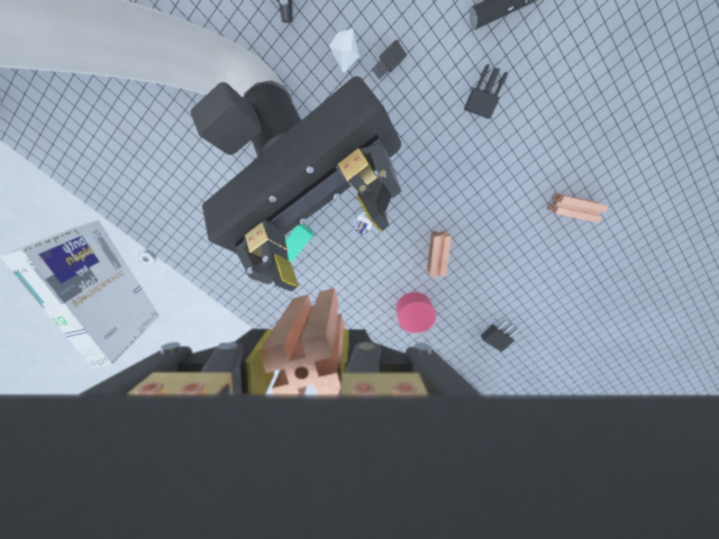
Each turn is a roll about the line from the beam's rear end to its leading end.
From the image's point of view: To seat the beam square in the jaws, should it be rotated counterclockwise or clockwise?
Clockwise
